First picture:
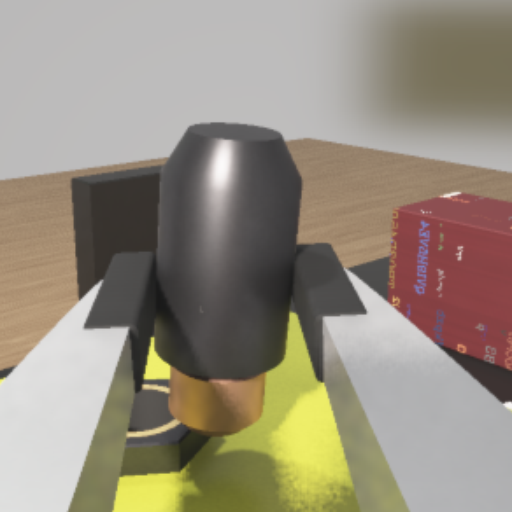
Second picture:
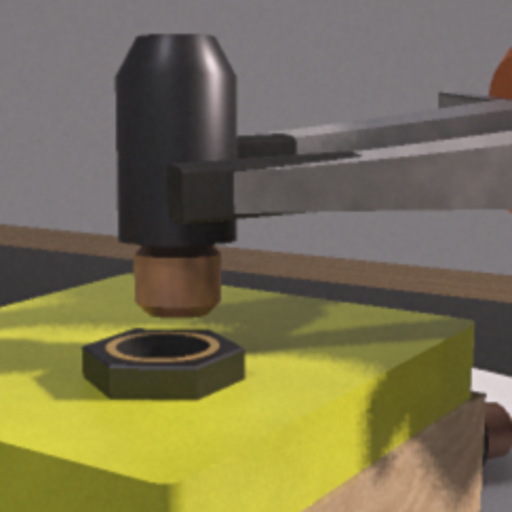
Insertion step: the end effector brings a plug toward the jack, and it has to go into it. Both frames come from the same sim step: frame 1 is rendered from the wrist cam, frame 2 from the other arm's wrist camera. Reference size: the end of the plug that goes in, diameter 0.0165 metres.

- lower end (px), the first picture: (215, 418)
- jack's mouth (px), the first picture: (135, 409)
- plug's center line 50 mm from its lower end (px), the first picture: (234, 137)
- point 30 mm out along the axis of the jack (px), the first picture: (128, 254)
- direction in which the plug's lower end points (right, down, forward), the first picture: [-0.08, 0.94, 0.32]
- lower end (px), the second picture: (178, 313)
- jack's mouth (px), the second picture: (162, 346)
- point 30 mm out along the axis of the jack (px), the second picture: (158, 175)
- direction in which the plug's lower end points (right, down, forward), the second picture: [0.00, 0.98, 0.19]
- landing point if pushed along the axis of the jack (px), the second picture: (178, 323)
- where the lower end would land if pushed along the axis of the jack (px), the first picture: (215, 428)
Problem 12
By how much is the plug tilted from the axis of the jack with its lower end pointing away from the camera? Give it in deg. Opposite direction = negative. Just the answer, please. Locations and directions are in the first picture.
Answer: +2
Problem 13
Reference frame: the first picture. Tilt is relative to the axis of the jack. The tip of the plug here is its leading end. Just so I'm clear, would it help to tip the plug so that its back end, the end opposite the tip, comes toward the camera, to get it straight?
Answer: No
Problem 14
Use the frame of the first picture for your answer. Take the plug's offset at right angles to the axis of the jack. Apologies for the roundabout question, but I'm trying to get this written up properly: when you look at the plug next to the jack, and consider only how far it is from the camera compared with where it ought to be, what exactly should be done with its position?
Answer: Move it farther from the camera
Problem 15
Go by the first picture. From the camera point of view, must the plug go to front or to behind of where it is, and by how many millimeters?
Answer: To behind, 8 mm
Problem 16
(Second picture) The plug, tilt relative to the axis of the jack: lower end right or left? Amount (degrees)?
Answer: left, 1°
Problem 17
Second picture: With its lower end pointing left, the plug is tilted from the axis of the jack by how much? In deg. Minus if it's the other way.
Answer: +1
